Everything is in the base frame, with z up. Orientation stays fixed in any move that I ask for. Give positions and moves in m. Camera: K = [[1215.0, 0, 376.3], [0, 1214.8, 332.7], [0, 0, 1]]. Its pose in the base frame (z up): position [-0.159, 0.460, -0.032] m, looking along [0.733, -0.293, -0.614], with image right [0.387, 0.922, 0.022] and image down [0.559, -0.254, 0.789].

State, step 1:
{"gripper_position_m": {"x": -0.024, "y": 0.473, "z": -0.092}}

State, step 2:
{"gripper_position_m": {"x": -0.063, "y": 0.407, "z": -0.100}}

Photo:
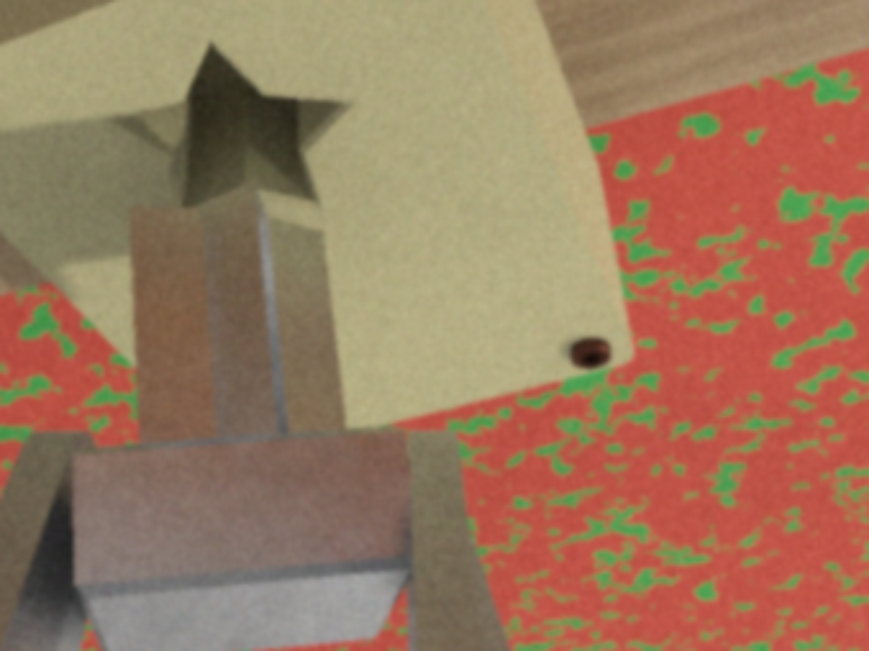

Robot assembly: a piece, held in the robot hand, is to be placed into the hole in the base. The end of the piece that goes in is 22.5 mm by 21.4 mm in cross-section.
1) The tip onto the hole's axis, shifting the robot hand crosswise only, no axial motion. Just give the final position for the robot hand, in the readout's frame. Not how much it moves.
{"x": -0.068, "y": 0.411, "z": -0.100}
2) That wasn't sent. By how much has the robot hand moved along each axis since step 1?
{"x": -0.039, "y": -0.066, "z": -0.008}
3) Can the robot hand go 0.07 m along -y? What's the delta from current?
{"x": 0.000, "y": -0.070, "z": 0.000}
